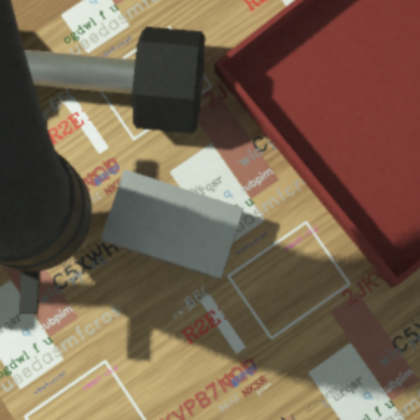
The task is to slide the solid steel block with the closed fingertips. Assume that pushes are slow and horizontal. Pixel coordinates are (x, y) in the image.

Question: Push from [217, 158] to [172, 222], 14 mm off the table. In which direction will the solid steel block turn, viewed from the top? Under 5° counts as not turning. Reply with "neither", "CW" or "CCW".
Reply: neither
